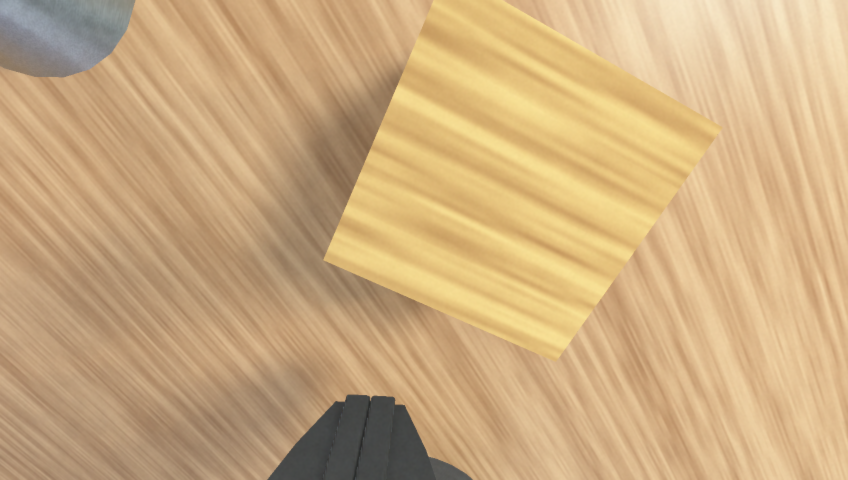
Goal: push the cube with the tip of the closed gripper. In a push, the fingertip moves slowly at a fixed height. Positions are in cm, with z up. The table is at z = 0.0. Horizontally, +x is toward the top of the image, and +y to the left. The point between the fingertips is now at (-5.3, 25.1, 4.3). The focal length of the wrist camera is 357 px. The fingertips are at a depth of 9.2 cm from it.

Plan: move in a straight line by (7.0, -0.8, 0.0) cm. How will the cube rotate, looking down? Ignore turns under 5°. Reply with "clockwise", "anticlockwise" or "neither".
clockwise

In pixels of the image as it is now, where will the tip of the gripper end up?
(393, 141)

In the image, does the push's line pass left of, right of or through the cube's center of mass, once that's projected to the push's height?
Left of it

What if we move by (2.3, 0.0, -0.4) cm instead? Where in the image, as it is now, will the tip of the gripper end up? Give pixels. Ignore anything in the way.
(368, 337)
